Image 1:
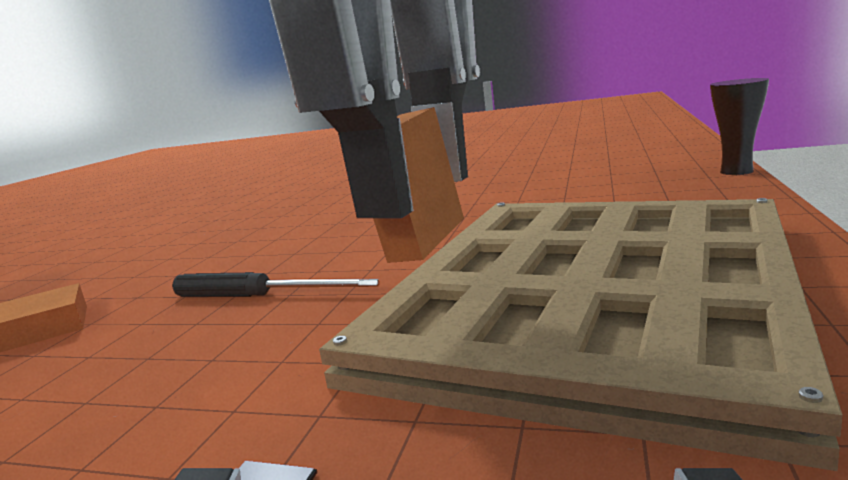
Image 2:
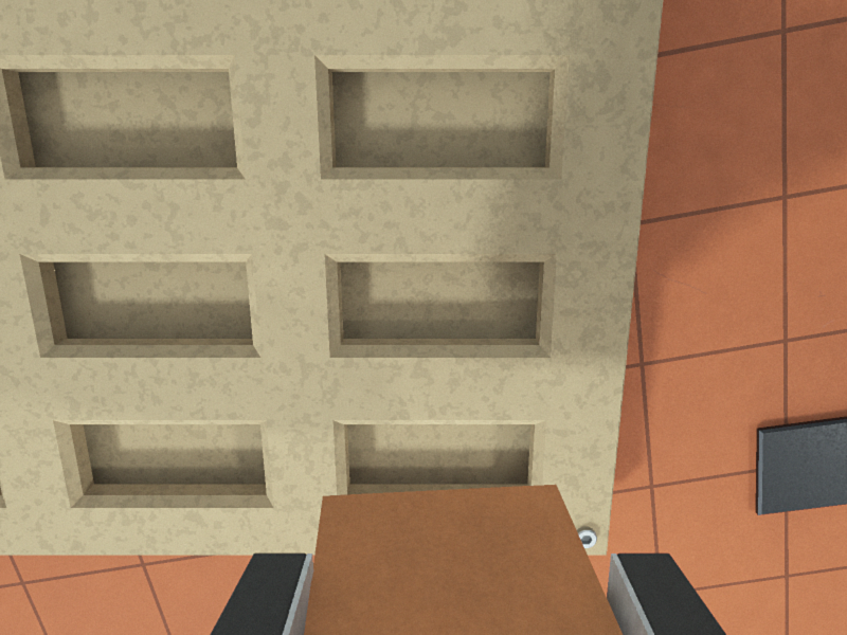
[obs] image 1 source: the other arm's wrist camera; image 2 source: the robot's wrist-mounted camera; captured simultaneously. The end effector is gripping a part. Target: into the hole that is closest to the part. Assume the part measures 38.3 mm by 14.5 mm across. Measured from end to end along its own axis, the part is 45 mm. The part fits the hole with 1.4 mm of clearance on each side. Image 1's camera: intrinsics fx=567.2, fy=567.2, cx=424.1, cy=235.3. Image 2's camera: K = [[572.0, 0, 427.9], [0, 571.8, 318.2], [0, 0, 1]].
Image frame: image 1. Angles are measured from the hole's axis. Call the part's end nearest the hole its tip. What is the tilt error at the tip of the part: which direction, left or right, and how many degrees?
Right, 7.7°

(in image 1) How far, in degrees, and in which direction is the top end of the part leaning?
7.7° to the left

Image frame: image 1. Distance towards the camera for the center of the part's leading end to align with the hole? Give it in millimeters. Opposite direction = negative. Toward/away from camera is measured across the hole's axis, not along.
-2.1

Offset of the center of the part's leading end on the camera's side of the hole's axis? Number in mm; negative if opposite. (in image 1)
2.1

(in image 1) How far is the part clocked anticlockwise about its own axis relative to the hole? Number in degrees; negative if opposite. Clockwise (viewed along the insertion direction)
0.0
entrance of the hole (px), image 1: (425, 306)
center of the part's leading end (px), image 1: (427, 239)
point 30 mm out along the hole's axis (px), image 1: (414, 233)
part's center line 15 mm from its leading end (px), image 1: (417, 201)
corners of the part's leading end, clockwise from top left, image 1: (387, 263), (431, 222), (464, 218), (423, 260)
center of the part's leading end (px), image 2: (440, 524)
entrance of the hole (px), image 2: (439, 465)
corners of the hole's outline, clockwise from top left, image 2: (342, 428), (536, 428), (532, 500), (346, 500)
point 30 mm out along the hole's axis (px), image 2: (442, 559)
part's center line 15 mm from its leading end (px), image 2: (451, 598)
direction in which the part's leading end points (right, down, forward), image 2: [-0.08, -0.38, 0.92]
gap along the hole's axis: 27.6 mm
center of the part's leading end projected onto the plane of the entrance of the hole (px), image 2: (438, 444)
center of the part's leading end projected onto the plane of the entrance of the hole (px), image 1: (437, 307)

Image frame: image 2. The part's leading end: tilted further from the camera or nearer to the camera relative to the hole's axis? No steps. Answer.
nearer

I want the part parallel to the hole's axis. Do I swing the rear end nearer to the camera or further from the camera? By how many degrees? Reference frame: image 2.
6.4 deg nearer

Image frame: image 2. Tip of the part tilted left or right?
Left

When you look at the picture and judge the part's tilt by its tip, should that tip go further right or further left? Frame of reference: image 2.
The tip should go further right.
